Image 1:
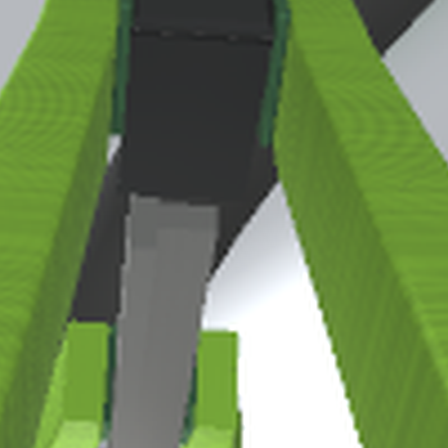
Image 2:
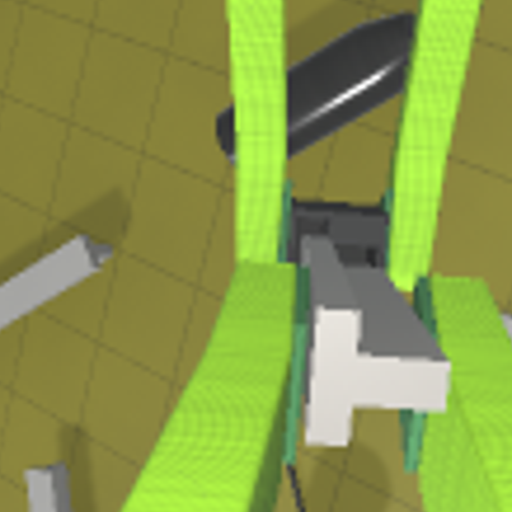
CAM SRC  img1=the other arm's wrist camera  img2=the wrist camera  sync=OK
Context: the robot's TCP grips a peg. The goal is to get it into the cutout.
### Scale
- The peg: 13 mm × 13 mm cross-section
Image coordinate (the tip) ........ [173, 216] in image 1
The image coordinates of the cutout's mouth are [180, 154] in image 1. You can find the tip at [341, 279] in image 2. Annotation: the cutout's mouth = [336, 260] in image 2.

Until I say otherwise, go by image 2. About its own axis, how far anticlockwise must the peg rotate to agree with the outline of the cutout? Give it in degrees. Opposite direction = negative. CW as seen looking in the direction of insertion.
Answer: 0
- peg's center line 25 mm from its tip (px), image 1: [161, 314]
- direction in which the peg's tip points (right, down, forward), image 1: [0.05, -0.79, -0.61]
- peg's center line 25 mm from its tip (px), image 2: [348, 298]
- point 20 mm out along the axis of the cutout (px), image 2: [340, 272]
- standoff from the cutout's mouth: 15 mm
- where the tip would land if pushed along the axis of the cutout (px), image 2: [337, 269]
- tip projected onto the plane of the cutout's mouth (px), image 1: [183, 146]
